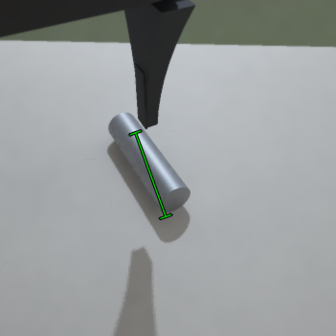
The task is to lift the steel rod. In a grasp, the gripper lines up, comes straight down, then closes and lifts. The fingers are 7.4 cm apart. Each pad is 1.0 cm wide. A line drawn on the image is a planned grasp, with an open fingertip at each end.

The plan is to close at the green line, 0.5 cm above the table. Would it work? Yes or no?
No
